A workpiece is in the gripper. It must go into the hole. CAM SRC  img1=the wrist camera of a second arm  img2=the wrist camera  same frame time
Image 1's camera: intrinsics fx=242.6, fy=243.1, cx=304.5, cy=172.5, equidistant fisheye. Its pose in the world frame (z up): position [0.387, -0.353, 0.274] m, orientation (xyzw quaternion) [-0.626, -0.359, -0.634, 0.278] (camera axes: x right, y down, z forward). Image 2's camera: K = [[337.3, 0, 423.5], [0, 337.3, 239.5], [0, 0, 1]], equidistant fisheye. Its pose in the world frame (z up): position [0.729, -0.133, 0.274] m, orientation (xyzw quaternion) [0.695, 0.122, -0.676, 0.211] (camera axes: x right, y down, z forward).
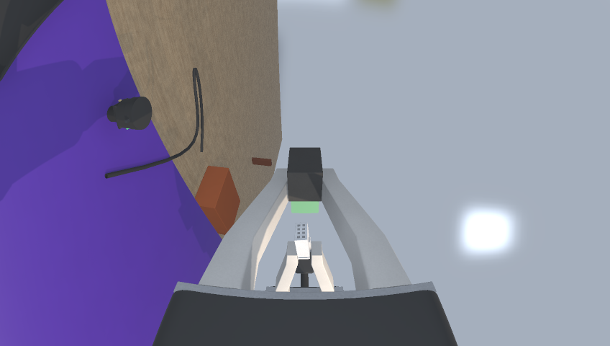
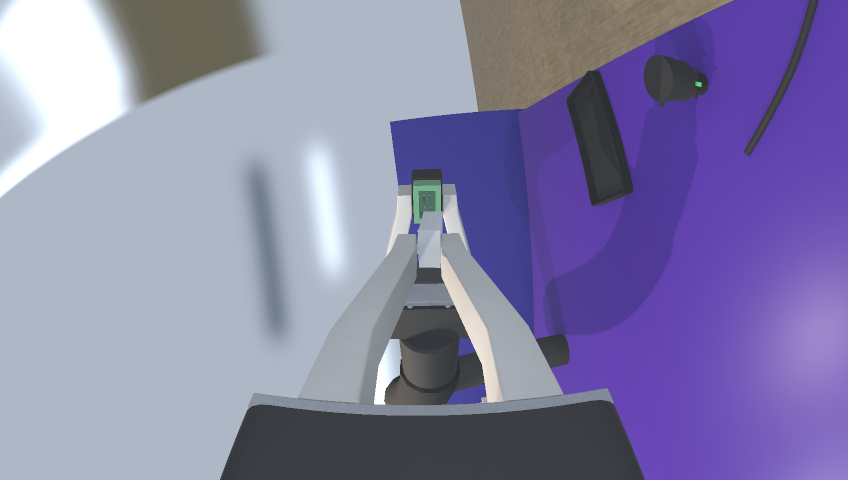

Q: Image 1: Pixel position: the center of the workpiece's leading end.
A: [301, 231]

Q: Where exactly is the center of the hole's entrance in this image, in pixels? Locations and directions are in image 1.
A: [305, 199]

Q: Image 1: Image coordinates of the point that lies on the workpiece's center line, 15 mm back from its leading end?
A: [302, 241]

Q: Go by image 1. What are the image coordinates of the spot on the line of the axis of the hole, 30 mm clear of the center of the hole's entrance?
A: [305, 226]

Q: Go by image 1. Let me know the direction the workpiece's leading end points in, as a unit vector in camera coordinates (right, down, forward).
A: [-0.08, -0.78, -0.62]

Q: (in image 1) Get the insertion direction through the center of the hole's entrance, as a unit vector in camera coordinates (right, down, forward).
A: [0.00, -0.81, -0.59]

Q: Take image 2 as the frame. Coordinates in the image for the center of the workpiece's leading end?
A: [433, 227]

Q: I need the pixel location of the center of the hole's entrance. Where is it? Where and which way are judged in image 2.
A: [427, 204]

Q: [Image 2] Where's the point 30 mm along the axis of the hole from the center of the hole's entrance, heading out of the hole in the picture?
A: [427, 223]

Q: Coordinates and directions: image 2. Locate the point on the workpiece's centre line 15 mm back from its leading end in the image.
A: [431, 237]

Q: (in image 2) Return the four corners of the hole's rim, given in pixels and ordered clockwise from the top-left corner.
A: [418, 191], [435, 190], [435, 218], [419, 218]

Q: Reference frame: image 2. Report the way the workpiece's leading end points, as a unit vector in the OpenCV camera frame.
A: [0.09, -0.43, 0.90]

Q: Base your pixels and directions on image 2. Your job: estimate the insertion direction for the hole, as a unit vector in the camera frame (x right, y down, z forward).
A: [0.00, -0.46, 0.89]

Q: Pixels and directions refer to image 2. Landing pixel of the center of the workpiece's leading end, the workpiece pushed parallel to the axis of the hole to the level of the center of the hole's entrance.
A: [432, 204]

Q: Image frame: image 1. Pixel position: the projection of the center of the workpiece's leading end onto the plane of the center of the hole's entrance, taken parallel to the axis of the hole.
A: [300, 199]

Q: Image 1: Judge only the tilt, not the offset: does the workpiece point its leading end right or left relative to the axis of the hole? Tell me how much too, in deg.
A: 5° left

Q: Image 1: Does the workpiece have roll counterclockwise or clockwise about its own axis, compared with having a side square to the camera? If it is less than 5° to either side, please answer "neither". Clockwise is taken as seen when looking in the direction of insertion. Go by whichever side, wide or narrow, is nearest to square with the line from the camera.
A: Counterclockwise

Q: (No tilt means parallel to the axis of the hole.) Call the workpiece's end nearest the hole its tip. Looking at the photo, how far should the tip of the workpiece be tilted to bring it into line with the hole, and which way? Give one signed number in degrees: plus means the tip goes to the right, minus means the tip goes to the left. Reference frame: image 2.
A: -5°

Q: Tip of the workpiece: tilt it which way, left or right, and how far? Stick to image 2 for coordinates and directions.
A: 5° to the left
